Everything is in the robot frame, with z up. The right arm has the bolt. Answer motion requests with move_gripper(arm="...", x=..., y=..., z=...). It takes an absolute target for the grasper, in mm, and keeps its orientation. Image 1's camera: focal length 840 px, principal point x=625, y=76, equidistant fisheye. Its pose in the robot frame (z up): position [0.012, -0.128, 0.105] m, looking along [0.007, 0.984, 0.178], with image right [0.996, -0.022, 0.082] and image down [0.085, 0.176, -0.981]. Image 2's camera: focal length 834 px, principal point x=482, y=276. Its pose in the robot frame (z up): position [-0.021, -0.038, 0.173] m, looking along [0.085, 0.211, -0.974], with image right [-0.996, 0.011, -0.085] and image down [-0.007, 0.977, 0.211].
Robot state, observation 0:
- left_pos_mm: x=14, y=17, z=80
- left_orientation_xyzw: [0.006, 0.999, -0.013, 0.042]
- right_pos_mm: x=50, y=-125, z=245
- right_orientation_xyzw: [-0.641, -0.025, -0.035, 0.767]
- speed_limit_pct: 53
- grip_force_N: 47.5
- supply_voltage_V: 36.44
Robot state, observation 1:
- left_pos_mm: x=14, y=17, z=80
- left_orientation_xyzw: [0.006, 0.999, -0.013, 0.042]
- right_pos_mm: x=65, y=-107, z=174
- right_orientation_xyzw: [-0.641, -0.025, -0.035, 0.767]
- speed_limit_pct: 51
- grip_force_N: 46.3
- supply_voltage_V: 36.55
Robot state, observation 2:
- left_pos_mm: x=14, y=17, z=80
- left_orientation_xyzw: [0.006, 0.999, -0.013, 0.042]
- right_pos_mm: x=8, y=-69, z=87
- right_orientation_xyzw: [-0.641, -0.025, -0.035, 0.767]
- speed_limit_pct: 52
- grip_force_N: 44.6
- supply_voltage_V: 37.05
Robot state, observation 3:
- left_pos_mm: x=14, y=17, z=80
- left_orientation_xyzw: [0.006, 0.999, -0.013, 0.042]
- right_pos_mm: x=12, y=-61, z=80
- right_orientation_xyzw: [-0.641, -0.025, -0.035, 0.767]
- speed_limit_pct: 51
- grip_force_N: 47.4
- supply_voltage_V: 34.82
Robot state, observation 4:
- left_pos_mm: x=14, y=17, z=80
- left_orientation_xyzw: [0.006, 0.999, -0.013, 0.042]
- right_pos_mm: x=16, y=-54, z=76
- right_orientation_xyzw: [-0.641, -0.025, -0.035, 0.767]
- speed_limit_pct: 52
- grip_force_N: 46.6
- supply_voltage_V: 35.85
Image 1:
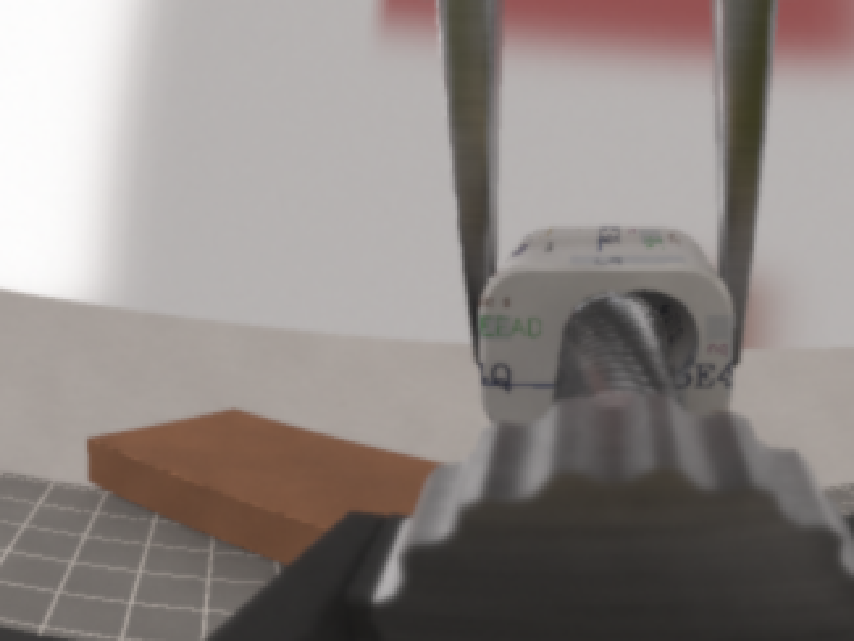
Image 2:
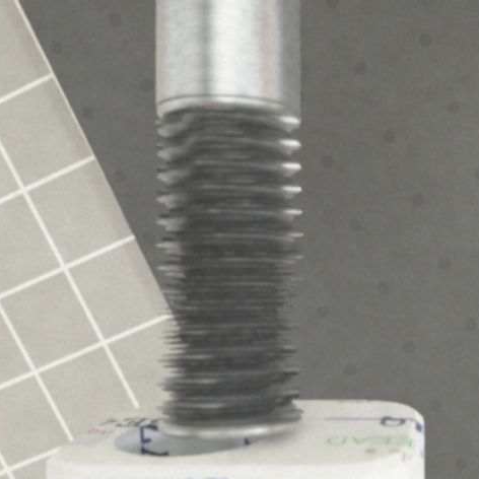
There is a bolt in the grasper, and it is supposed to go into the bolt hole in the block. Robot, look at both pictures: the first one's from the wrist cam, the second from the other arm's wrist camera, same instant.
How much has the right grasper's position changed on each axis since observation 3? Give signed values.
x=4, y=7, z=-4
